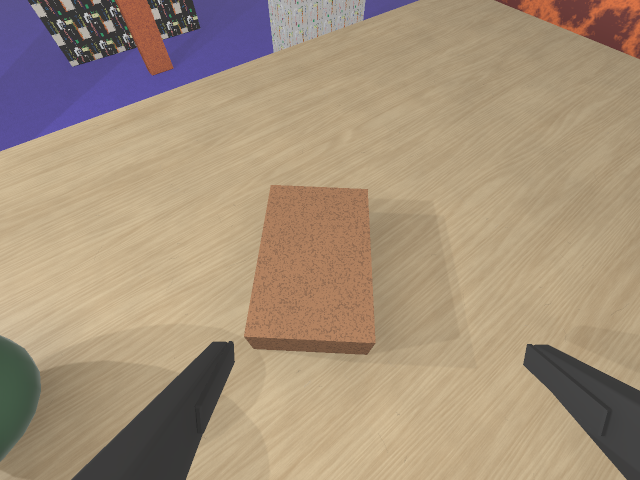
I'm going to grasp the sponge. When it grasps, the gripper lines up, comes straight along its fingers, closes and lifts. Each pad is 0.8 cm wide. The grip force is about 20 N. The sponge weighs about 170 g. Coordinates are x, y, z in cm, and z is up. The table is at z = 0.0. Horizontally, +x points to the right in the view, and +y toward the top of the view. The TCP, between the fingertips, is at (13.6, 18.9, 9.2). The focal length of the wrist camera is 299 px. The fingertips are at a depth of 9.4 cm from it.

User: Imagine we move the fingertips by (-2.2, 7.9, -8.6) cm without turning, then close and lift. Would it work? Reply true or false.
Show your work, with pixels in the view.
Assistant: Open fingertips: (247, 258) and (378, 260)
Their height above the table: 0.6 cm
Way in: clear.
The fingers overlap it by 3.7 cm from their tips.
Width at the pads: 6.9 cm
Once gripped, the pads press on it head-on.
Weight: about 170 g
Center of mass: (315, 262)
The pads can hold that.
Answer: true
